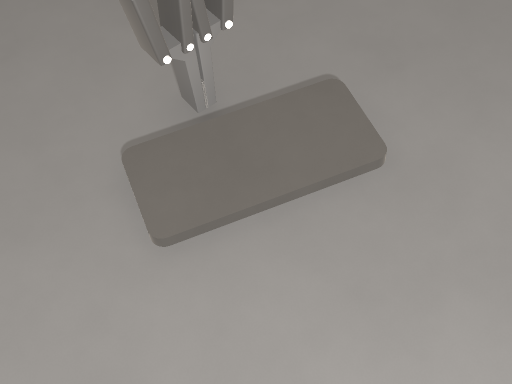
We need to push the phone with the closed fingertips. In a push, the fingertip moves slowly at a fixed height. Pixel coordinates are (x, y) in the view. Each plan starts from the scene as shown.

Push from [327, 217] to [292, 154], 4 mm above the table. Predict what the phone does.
It slides, and turns counterclockwise by about 20° (seen from above).

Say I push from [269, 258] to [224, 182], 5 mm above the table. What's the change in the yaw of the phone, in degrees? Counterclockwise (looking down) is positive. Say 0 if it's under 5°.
-20

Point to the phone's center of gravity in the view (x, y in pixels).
[253, 157]

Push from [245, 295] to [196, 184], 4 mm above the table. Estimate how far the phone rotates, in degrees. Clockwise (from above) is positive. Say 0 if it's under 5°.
24

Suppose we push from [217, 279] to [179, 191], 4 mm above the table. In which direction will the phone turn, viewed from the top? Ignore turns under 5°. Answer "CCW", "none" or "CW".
CW

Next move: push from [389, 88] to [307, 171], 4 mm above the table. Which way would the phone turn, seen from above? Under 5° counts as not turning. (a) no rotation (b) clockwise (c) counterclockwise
b

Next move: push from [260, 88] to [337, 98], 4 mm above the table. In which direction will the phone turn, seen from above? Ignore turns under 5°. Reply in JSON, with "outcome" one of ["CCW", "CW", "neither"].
{"outcome": "CW"}

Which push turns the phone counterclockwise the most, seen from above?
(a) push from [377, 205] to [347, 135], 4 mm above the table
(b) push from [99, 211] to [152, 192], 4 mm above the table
(a)
